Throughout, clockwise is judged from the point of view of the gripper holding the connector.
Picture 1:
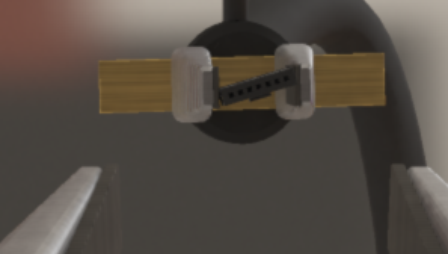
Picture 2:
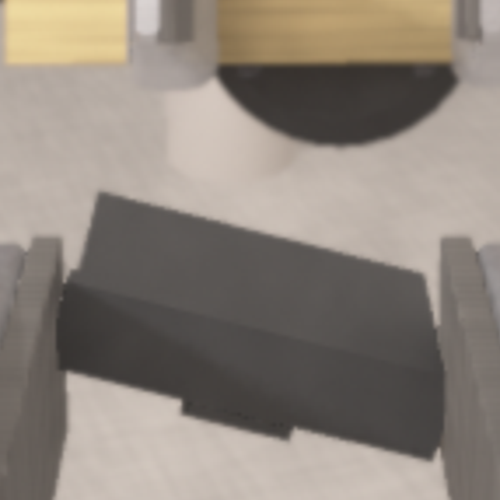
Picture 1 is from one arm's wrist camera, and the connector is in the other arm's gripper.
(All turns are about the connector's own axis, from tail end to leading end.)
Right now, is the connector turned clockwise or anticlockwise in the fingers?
clockwise

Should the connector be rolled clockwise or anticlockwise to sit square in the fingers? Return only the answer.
anticlockwise
